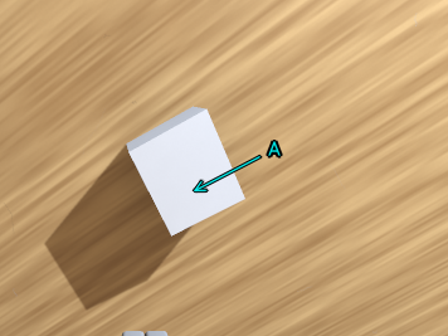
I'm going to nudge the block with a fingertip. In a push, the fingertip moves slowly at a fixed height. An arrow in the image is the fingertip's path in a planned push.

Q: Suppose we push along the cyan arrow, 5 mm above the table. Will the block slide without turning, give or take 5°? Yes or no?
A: No

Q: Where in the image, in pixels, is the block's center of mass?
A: (182, 169)

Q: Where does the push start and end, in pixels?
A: From (259, 156) to (194, 190)
